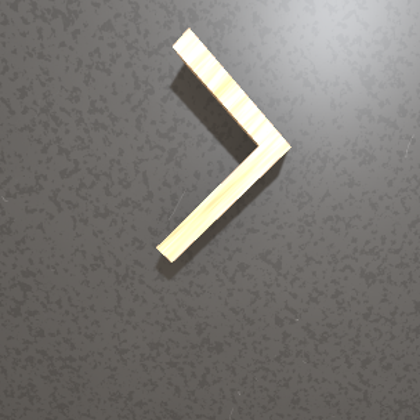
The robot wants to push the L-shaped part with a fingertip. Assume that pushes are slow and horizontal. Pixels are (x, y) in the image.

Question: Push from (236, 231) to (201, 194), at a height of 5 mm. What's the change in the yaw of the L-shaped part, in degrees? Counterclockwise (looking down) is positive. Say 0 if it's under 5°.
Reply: -21
